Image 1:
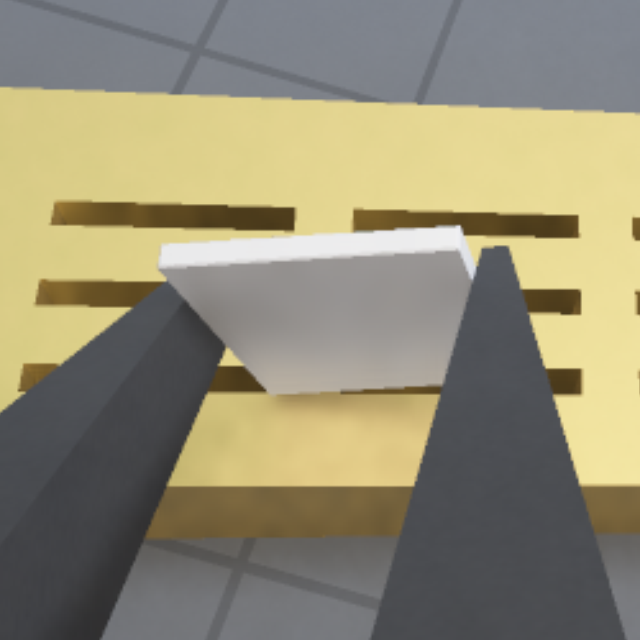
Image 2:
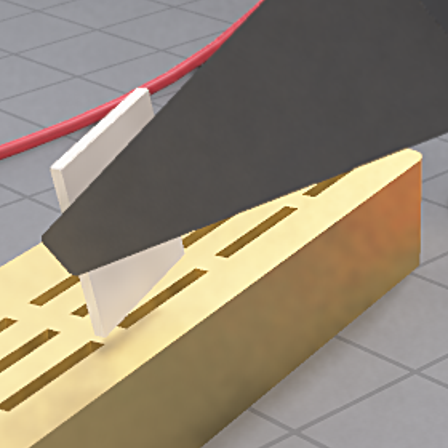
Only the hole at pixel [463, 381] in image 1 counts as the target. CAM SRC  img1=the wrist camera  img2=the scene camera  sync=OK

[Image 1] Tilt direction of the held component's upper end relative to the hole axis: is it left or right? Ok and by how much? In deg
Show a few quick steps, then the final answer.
Bottom at (392, 378)
30 mm back along its center line: (314, 256)
If it were straight, that would be at (394, 261)
The difference has a component of 80.2 px left
At about 12.65 px/mm, that's 80.2 / 12.65 = 6.3 mm
Its upper end leans asin(6.3 / 30) = 12° that way, so its bottom points right
Final answer: 12° left
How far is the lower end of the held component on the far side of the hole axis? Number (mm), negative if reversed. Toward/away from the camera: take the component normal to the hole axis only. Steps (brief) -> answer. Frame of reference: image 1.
Image 1: bottom at (392, 378), hole at (463, 381)
Image 2: bottom at (141, 294), hole at (162, 297)
Let g be the gap along the axis, d the offset away from image 1's camera, and s the offset to the right in image 1
s ≈ -7.2 mm
In image 1 it looks -0.7 mm out along the axis: 0.31 g + 0.95 d + 0.08 s = -0.7
In image 2 it looks 0.7 mm out along the axis: 0.9 g + 0.27 d + 0.34 s = 0.7
Solving: g = 3.9 mm, d = -1.4 mm
Final answer: -1.4
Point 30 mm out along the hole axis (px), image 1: (482, 269)
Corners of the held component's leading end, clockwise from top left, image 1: (273, 375), (512, 360), (512, 381), (271, 395)
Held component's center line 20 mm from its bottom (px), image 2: (116, 192)
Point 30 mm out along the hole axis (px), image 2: (151, 129)
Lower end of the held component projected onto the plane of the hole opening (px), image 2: (142, 315)
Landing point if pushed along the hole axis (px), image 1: (391, 390)
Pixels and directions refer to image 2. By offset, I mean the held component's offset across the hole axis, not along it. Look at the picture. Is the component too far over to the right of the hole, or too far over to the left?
left
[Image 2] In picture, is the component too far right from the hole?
No
